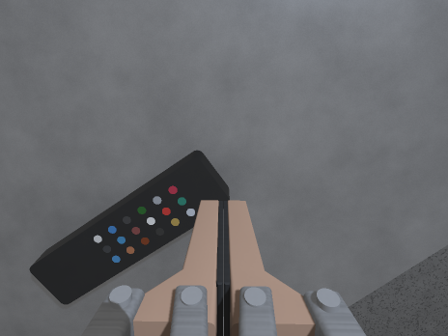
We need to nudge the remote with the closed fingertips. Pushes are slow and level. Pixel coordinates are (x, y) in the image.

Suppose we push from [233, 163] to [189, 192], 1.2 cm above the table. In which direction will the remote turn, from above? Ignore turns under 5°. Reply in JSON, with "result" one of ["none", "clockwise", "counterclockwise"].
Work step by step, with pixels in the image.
In the image, it goes mostly left.
The center of mass is at [129, 230].
The push's line passes through the center of mass.
Pushing left, through the center of mass, slides it with almost no turn.
Answer: {"result": "none"}
